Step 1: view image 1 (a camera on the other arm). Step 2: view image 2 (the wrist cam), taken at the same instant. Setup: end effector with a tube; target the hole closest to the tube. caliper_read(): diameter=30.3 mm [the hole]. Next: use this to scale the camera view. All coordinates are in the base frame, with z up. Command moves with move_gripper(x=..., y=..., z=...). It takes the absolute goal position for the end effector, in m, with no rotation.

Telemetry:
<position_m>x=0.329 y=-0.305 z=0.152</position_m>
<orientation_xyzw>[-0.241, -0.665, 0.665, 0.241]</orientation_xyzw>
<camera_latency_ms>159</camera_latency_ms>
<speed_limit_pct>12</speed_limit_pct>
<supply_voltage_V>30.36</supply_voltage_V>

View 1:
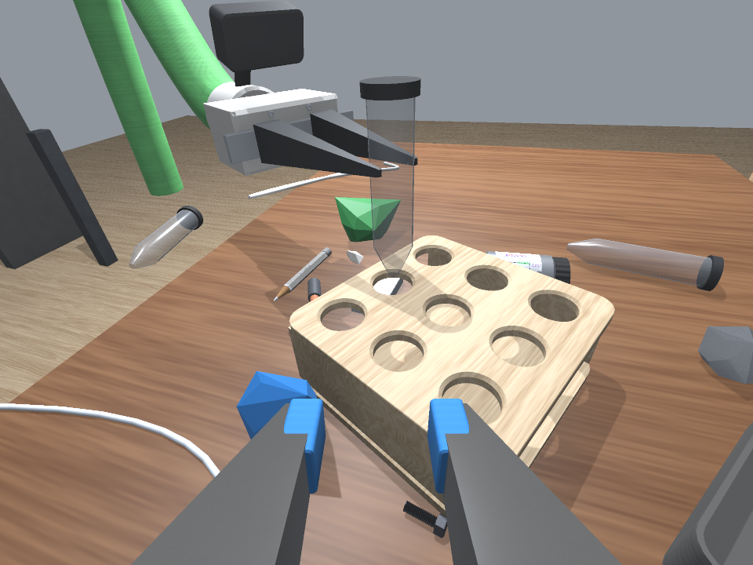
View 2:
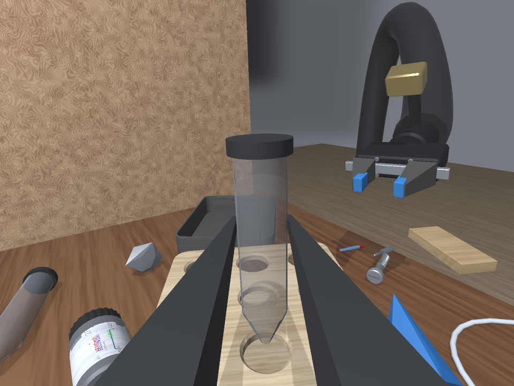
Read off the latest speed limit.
12%

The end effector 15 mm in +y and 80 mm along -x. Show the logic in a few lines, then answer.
Now at x=0.329 y=-0.305 z=0.152
Move by x=-0.080 y=0.015 z=0.000
x: 0.329 - 0.080 = 0.249
y: -0.305 + 0.015 = -0.290
z: 0.152 + 0.000 = 0.152
=> move_gripper(x=0.249, y=-0.290, z=0.152)
